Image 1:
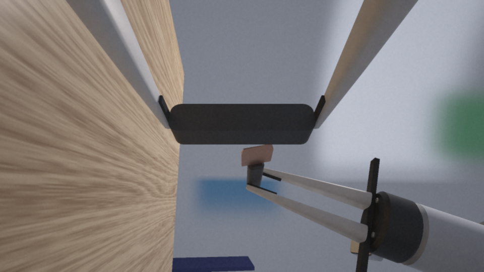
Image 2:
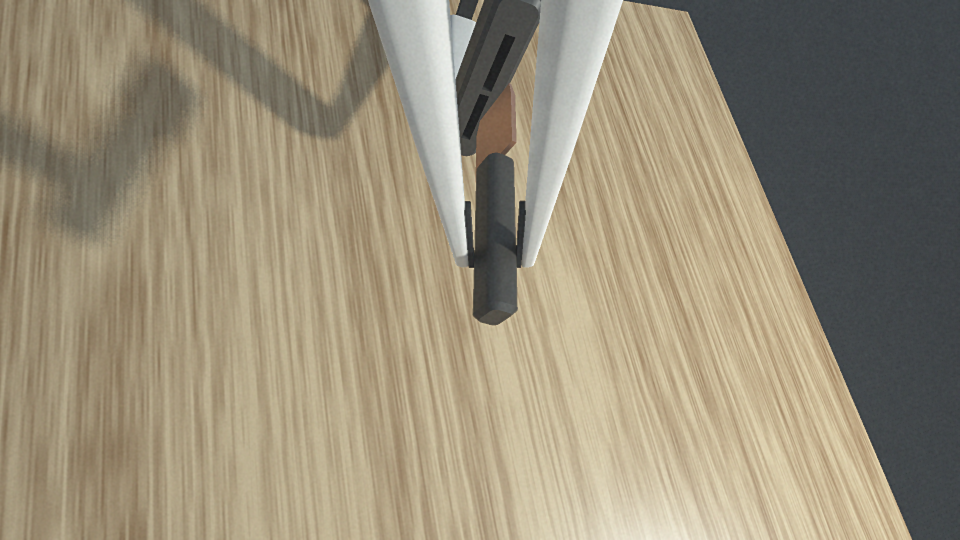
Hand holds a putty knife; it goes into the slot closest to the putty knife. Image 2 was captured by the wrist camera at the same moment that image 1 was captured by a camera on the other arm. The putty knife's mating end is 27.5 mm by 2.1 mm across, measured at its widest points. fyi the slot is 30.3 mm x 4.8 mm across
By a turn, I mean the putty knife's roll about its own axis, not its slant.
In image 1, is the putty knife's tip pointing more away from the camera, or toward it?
Toward
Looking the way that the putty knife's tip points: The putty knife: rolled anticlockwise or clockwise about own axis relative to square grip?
Clockwise
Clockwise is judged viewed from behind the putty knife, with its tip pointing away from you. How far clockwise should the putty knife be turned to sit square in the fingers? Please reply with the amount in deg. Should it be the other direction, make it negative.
-31.6
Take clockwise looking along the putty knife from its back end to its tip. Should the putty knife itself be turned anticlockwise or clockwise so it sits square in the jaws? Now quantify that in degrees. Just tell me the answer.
31.6° anticlockwise
